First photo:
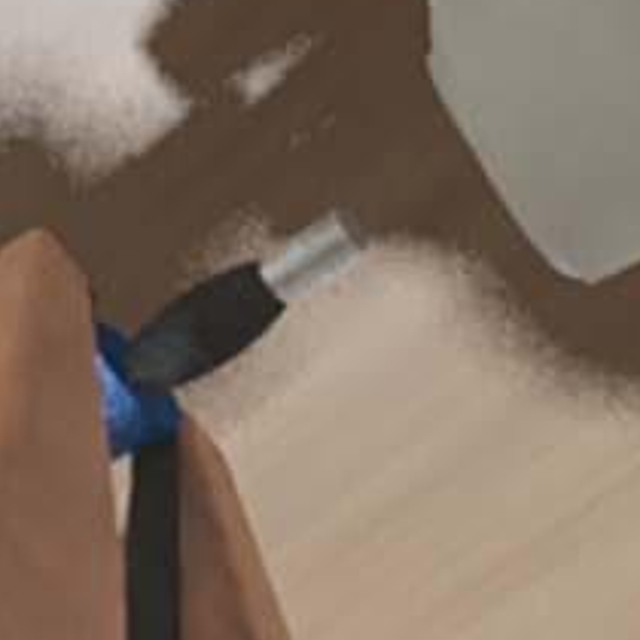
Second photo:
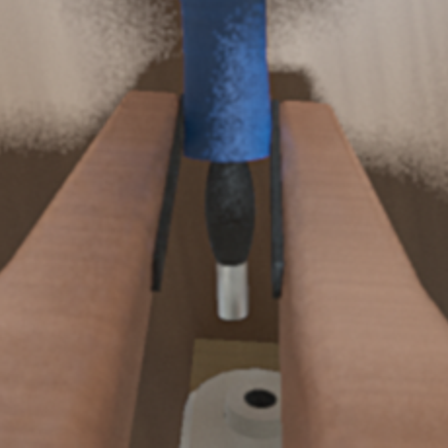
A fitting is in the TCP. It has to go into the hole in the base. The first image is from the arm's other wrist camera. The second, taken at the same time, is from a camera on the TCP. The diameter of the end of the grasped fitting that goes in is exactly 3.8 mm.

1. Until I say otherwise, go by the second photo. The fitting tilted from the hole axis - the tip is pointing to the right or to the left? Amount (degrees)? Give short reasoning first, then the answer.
Tip at [233, 312]
30 mm back along its center line: [226, 81]
If it were straight, that would be at [250, 81]
The difference has a component of 24.1 px to the left
At about 8.3 px/mm, that's 24.1 / 8.3 = 2.9 mm
Its rear end leans asin(2.9 / 30) = 6° that way, so its tip points to the right
Answer: Right, 6°
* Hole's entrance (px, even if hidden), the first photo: [461, 109]
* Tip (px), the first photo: [352, 230]
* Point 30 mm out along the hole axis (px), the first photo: [111, 302]
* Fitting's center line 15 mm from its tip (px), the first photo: [195, 334]
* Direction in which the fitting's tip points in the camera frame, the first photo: [0.75, -0.55, -0.37]
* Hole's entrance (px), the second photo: [260, 398]
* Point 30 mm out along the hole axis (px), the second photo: [278, 174]
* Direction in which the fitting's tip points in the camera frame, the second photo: [0.02, 0.99, 0.17]
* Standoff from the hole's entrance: 11.4 mm
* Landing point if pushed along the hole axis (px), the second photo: [227, 395]
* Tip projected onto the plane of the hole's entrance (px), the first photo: [493, 155]
